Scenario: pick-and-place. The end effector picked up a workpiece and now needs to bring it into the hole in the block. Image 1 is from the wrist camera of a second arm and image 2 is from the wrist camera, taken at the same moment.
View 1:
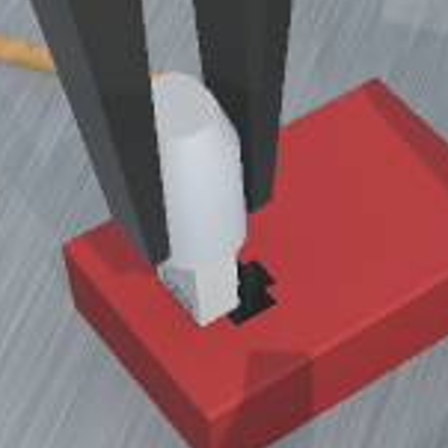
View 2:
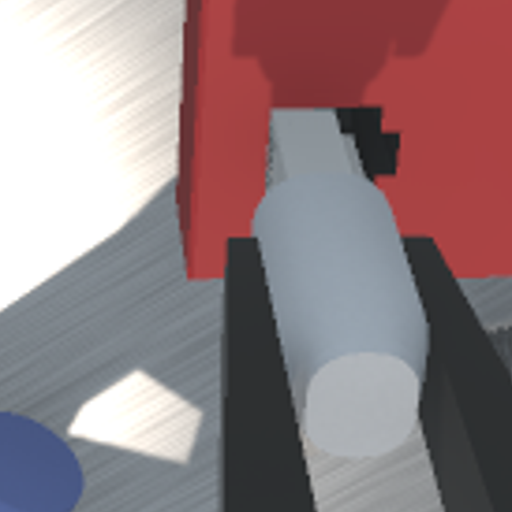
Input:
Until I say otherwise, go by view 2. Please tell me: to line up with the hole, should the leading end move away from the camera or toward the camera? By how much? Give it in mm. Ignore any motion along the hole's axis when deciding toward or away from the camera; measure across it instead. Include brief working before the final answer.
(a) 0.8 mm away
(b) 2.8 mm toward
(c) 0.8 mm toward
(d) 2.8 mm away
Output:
View 2: leading end at [298, 153], hole at [343, 154]
View 1: leading end at [198, 292], hole at [233, 288]
Let g be the gap along the axis, d the offset away from view 2's camera, and s the offset to the right in view 2
s ≈ -4.7 mm
In view 2 it looks -1.4 mm out along the axis: 0.58 g + 0.81 d + 0.02 s = -1.4
In view 1 it looks -0.1 mm out along the axis: 0.62 g - 0.54 d + 0.57 s = -0.1
Solving: g = 1.7 mm, d = -2.8 mm
Final answer: d
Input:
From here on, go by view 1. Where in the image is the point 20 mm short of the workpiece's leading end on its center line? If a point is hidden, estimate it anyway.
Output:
[187, 203]
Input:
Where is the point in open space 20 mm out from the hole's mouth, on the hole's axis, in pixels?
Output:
[225, 200]
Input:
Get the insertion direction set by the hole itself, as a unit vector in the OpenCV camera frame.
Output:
[0.00, 0.61, 0.79]
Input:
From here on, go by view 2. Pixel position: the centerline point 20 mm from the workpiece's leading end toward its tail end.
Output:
[327, 268]
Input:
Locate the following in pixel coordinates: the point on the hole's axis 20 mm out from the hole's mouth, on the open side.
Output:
[377, 269]
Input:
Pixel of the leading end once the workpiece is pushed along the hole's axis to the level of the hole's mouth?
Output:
[295, 144]
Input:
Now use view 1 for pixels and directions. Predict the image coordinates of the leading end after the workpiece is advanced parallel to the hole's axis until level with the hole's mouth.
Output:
[199, 299]
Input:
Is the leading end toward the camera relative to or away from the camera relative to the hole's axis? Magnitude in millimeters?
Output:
1.4 mm toward
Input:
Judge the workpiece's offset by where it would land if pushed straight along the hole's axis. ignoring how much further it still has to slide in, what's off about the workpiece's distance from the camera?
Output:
it's too close
